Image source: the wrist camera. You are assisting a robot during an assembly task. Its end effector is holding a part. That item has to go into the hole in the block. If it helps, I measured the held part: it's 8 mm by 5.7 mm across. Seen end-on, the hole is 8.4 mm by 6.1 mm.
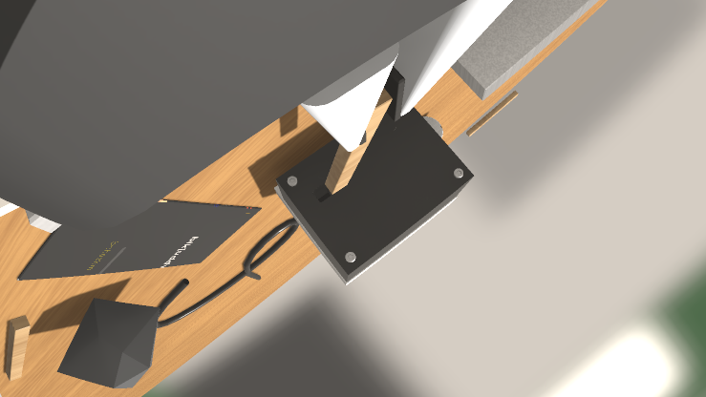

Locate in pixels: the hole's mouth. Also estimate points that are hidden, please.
(324, 191)
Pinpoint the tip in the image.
(336, 184)
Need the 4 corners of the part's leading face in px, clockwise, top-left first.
(324, 183), (339, 174), (347, 184), (332, 194)
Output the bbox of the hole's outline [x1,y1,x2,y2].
[312, 180, 335, 202]
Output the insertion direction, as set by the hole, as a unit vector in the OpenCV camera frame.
[-0.08, 0.39, 0.92]
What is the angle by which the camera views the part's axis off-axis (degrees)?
19°
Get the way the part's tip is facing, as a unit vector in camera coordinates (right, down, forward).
[-0.21, 0.39, 0.90]
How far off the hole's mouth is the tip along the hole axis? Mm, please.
12 mm
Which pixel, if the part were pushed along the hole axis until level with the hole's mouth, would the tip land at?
(336, 192)
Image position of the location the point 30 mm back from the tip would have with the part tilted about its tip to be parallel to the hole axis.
(336, 159)
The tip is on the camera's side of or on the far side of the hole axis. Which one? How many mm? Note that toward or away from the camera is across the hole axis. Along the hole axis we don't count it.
Camera's side, 1 mm
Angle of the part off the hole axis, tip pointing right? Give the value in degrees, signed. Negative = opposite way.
-8
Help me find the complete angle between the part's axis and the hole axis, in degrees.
8°
